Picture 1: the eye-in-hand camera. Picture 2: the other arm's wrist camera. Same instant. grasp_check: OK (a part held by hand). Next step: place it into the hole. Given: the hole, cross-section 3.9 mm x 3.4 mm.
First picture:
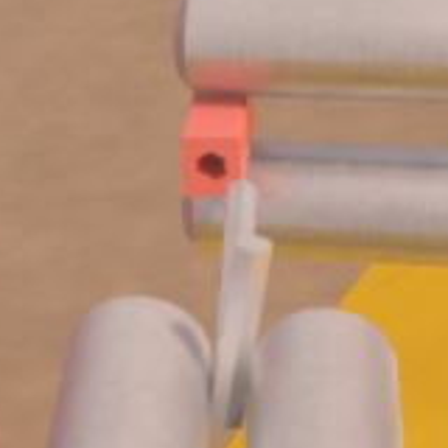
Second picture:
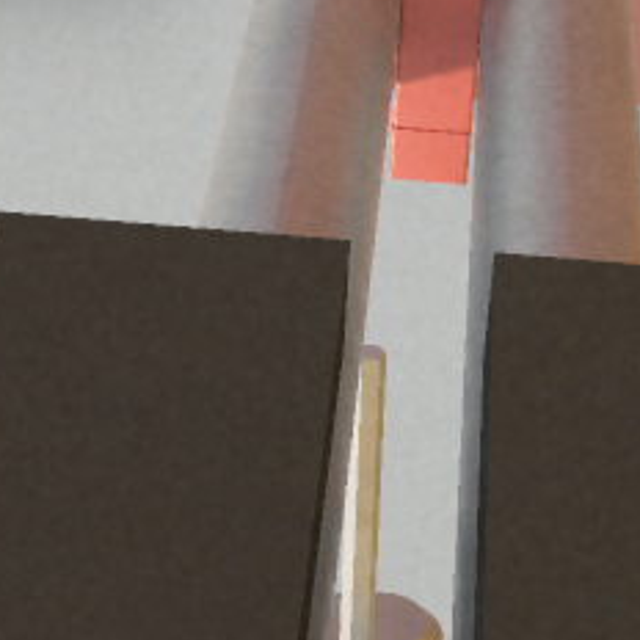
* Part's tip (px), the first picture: (241, 192)
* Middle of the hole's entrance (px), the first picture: (211, 167)
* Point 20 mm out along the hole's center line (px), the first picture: (195, 238)
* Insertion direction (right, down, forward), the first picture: [0.10, -0.47, 0.88]
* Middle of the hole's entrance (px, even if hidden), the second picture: (428, 165)
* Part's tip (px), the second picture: (369, 350)
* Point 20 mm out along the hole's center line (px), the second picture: (413, 350)
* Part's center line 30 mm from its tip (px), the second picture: (357, 619)
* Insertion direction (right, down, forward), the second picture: [0.07, -0.93, -0.37]
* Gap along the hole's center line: 0.0175 m
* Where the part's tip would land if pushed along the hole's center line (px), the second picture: (380, 185)
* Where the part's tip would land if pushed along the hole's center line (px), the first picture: (252, 132)
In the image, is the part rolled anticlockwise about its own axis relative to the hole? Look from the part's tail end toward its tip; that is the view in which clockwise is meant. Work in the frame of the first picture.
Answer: No
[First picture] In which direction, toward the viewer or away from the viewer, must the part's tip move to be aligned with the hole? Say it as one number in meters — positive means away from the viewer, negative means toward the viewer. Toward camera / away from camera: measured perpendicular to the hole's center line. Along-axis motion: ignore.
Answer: 0.0052
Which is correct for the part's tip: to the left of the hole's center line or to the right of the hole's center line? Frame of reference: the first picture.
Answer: Right
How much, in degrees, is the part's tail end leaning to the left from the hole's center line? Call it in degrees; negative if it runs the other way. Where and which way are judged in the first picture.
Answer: -3
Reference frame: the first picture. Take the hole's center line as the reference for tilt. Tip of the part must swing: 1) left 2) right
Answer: 2
